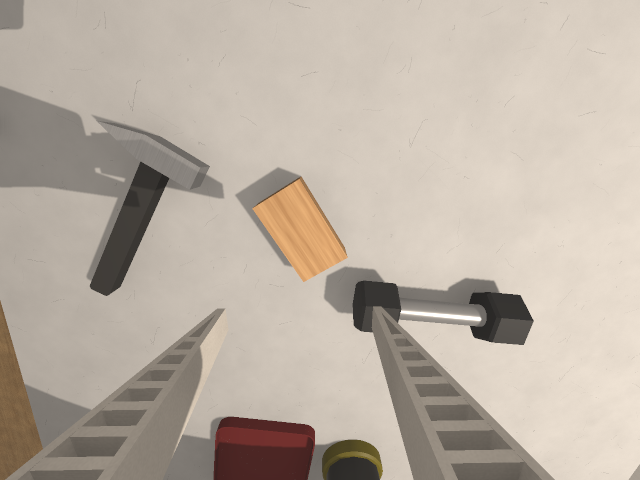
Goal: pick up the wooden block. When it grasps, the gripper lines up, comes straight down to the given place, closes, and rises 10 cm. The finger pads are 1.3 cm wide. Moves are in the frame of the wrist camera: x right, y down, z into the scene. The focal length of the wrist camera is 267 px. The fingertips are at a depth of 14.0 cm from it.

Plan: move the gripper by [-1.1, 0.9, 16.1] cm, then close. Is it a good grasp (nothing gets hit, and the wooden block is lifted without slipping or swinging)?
No.

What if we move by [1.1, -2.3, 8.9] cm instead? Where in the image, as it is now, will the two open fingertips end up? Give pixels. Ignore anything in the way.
[275, 261] and [364, 260]

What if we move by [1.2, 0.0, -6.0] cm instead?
[196, 379] and [450, 375]

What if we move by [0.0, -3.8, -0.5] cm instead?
[223, 247] and [374, 245]

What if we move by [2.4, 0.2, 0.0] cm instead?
[272, 322] and [417, 320]

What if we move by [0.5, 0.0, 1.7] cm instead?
[246, 310] and [375, 308]

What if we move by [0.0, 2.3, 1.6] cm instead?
[236, 351] and [367, 349]

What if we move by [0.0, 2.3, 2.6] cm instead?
[241, 343] and [364, 342]

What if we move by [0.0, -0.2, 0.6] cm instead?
[230, 312] and [370, 310]
